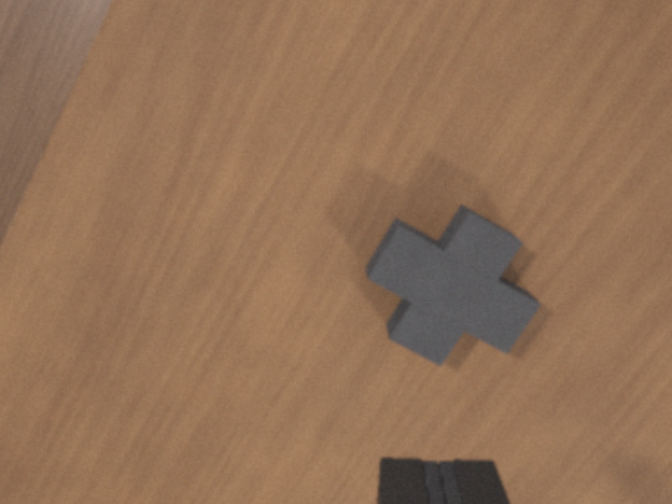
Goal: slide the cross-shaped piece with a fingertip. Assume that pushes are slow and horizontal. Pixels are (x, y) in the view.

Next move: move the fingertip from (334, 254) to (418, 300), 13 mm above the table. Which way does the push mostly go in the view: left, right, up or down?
right

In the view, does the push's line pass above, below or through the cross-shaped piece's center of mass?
Below it

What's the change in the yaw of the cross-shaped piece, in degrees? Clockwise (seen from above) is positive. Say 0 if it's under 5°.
-22
